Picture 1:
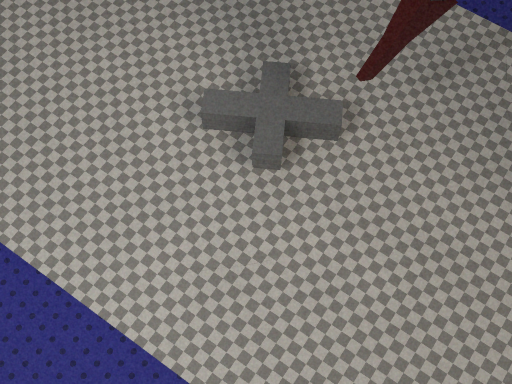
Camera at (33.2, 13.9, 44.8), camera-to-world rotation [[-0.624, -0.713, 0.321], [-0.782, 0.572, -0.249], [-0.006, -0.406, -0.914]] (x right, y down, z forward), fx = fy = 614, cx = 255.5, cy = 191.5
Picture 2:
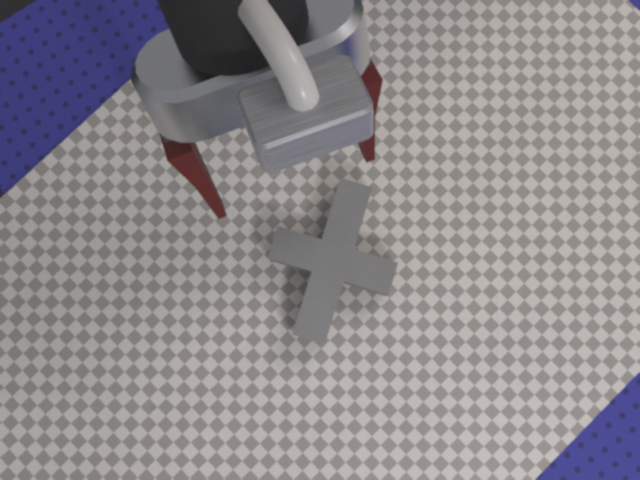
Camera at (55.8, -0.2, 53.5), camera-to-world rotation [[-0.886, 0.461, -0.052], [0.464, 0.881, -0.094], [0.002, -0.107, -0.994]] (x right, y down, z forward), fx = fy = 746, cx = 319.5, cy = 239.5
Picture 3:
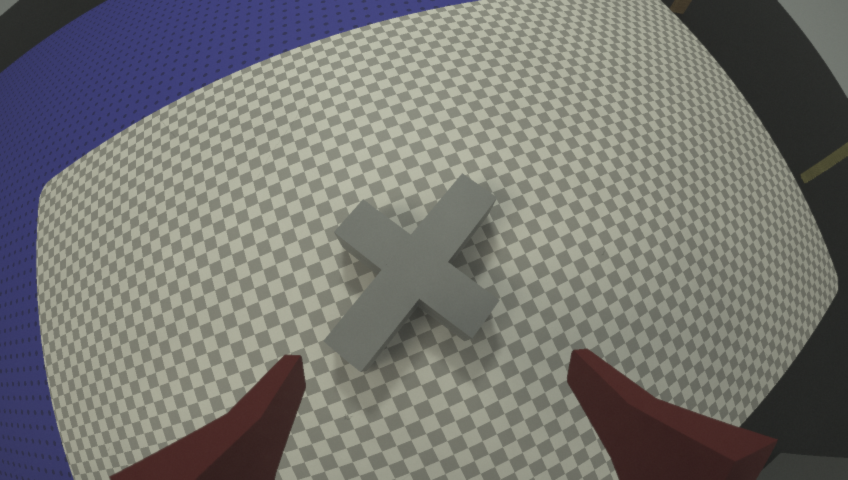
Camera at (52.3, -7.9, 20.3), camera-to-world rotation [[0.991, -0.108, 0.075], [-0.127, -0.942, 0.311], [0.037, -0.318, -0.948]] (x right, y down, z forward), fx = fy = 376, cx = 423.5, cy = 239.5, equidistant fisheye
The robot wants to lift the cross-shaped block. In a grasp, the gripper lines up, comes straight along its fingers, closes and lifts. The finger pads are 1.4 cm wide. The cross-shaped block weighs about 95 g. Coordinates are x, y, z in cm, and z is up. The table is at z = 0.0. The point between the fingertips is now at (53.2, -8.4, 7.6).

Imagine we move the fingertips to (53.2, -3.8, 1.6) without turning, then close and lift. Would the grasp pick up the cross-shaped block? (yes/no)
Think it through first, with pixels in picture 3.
Open fingertips: (329, 278) and (506, 278)
Their height above the table: 1.6 cm
Way in: clear.
The fingers overlap it by 1.5 cm from their tips.
Width at the pads: 7.1 cm
Once gripped, the pads press on it about 20° from head-on.
Weight: about 95 g
Center of mass: (414, 272)
The pads can hold that.
Answer: yes

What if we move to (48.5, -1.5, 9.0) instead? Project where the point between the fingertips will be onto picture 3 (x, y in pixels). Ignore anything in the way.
(281, 183)

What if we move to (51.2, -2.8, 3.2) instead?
(375, 256)

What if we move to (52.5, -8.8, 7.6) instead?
(420, 387)
